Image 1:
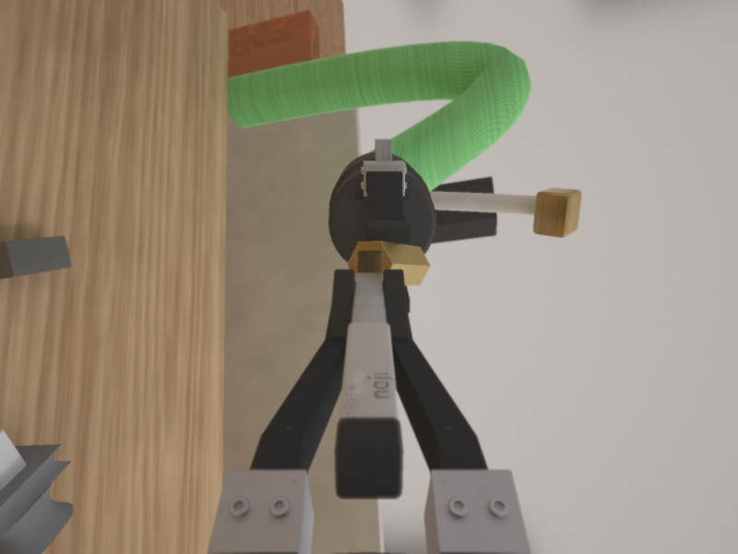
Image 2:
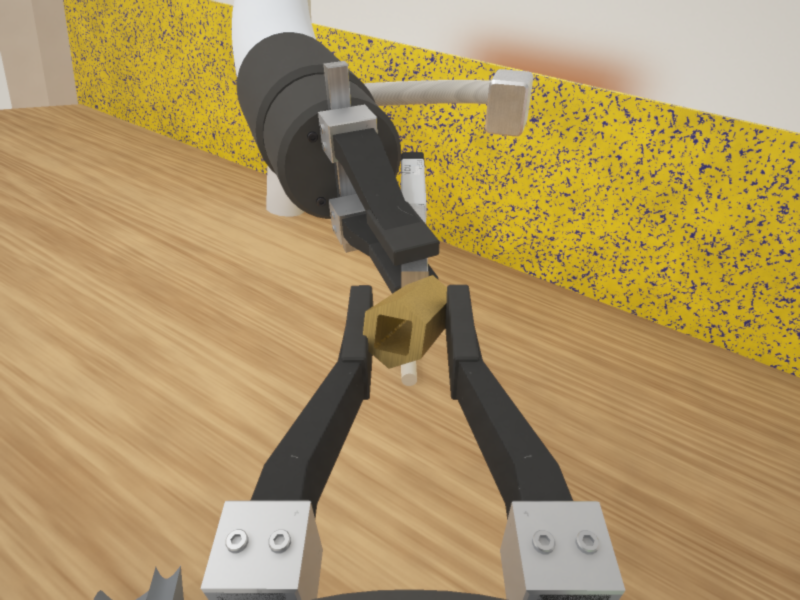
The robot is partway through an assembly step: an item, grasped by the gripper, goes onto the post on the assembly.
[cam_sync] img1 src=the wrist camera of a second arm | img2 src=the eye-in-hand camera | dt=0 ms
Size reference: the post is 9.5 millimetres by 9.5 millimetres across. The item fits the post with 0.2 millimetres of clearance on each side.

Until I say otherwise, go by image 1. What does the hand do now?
Tilt the item's back end 27 deg to the left and 18 deg toward the viewer, pivoting on its leading end. Turn it 4 deg anticlockwise, as seen from its back end. Move the item 4.6 mm away from the viewer. Then guide it straight on.
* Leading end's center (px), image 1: (369, 263)
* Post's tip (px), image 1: (368, 285)
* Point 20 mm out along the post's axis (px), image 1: (368, 269)
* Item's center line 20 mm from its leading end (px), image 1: (391, 265)
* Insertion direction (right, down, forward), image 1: [0.00, 0.31, -0.95]
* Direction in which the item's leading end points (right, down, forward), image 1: [-0.46, 0.00, -0.89]
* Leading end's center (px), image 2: (428, 302)
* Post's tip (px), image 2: (414, 281)
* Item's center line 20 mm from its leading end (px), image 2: (412, 317)
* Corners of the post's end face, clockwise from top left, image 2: (401, 271), (428, 271), (427, 292), (401, 292)
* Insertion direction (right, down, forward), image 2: [0.01, -0.65, 0.76]
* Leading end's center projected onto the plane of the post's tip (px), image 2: (427, 281)
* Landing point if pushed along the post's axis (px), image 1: (369, 273)
